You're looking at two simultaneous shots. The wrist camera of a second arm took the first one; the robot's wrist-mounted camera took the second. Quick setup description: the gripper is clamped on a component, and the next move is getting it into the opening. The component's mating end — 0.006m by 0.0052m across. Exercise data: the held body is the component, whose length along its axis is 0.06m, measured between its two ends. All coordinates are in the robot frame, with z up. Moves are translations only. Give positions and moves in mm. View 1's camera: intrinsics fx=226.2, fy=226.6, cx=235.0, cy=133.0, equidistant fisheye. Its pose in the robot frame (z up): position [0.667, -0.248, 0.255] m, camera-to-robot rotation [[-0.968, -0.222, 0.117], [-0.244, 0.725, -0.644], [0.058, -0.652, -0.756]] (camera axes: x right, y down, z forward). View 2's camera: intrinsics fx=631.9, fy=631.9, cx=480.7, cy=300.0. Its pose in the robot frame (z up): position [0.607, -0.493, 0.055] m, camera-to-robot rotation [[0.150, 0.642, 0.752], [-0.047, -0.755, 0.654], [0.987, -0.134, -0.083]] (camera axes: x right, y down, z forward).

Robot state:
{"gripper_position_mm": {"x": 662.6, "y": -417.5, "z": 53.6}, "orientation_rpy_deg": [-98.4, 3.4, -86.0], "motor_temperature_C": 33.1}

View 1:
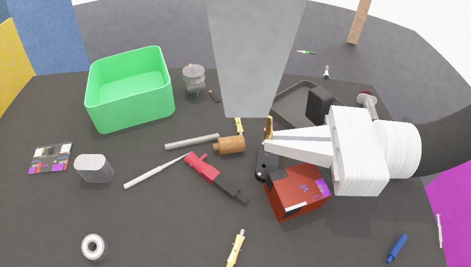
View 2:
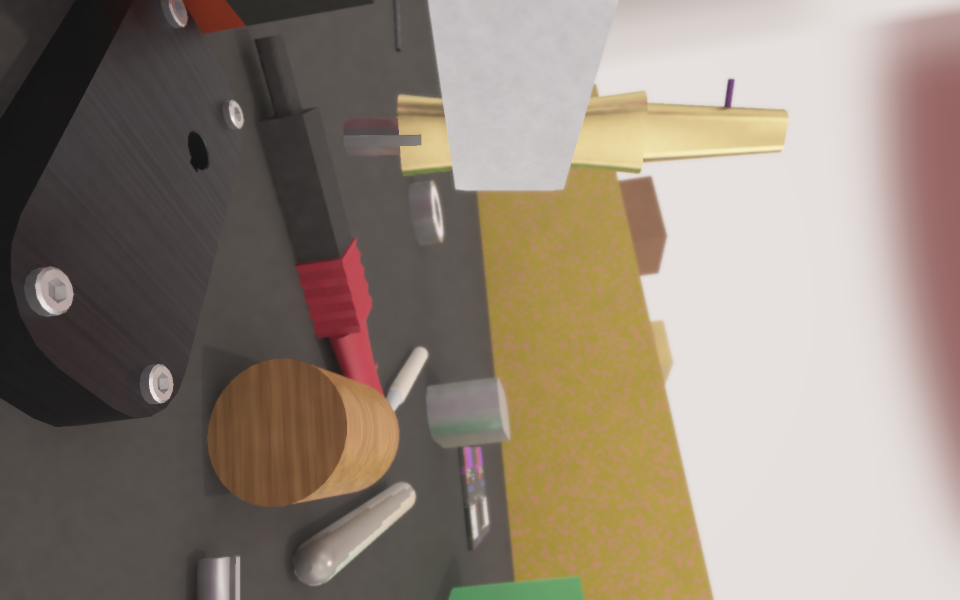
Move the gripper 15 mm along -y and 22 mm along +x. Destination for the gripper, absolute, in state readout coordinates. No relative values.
{"x": 684.6, "y": -432.5, "z": 53.6}

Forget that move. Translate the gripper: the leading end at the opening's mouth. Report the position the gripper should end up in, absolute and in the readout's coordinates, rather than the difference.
{"x": 662.4, "y": -415.3, "z": 31.0}
